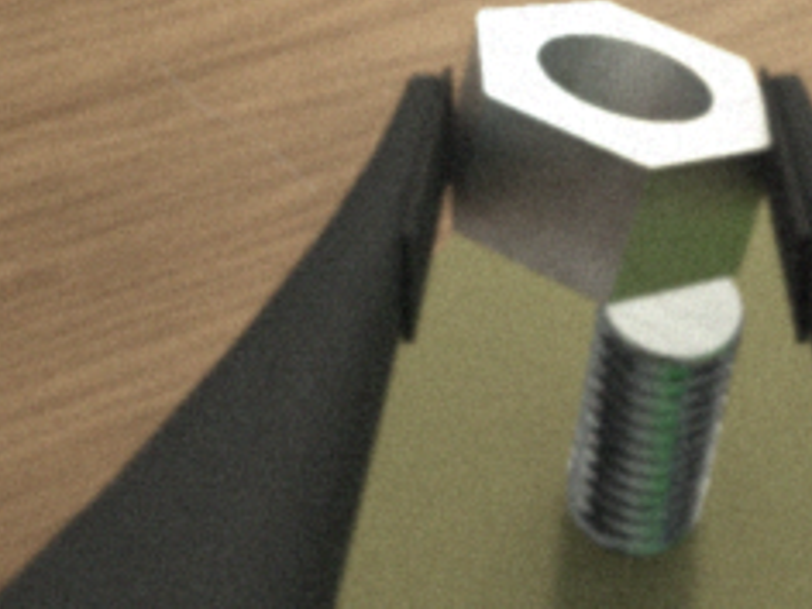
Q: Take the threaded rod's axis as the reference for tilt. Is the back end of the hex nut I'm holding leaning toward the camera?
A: No.

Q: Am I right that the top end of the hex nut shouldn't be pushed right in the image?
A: Yes

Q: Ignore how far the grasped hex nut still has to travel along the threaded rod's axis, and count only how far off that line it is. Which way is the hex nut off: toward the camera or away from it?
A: Toward the camera, 14.6 mm.

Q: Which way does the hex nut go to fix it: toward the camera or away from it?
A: Away from the camera, 14.6 mm.

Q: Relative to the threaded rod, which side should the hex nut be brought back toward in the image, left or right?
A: Right

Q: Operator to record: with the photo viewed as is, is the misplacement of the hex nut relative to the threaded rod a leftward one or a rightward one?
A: Leftward

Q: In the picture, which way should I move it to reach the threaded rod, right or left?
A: right
